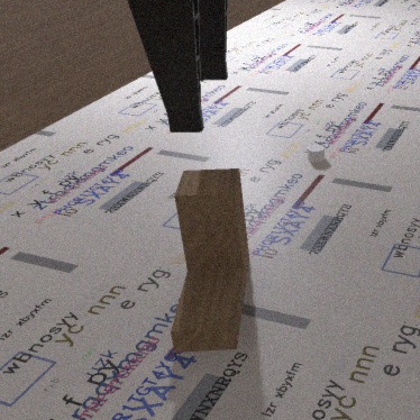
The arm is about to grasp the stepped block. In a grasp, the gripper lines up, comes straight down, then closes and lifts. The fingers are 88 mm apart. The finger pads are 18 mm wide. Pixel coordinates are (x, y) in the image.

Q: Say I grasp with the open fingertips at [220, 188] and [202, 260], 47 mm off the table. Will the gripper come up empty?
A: No.
